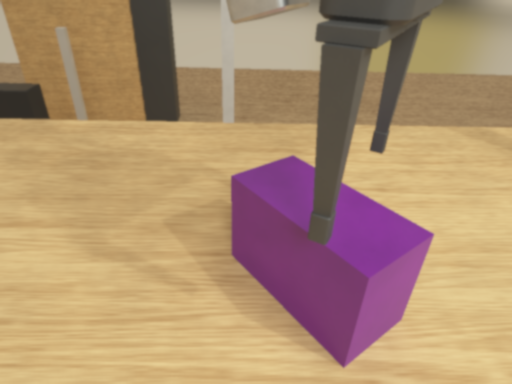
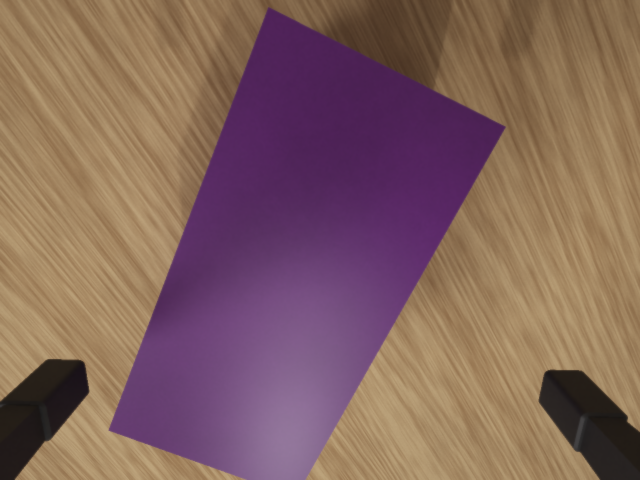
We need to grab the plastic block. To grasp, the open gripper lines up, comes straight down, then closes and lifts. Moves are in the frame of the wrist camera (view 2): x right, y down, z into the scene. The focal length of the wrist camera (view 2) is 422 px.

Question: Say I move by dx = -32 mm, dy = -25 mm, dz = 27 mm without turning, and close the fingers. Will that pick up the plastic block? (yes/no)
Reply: no
